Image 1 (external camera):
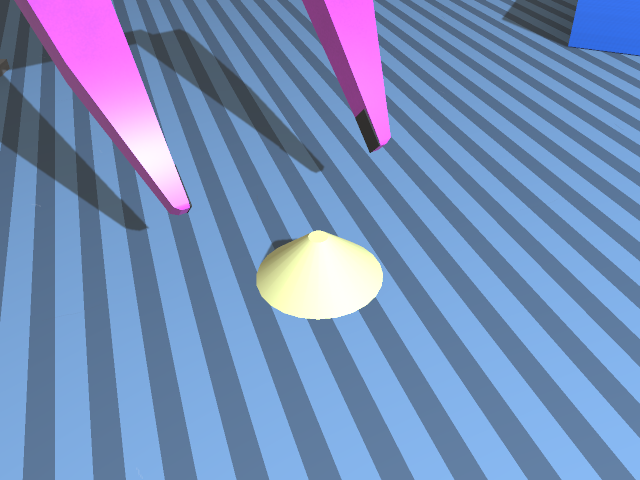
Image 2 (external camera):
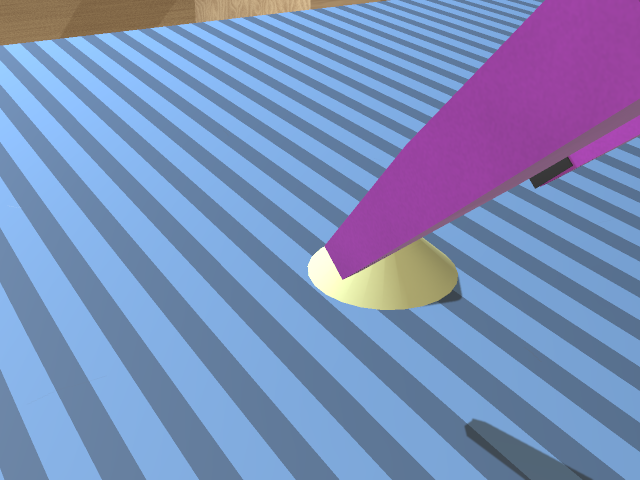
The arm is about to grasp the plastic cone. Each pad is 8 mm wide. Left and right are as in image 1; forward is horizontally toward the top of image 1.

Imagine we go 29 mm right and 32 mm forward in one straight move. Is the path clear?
Yes
